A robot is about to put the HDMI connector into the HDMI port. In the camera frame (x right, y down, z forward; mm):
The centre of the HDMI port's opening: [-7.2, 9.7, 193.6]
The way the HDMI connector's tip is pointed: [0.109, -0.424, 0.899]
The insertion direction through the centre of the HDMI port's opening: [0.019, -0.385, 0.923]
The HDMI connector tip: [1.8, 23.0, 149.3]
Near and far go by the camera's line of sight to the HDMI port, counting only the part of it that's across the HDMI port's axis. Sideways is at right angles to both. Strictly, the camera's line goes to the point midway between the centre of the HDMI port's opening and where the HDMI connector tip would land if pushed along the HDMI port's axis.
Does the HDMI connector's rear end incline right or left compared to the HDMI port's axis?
Left
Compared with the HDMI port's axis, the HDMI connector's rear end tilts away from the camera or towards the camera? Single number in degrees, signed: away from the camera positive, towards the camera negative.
+3
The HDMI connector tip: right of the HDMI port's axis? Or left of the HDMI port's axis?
Right
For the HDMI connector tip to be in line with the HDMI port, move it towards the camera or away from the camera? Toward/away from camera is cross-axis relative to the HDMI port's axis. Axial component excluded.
Away
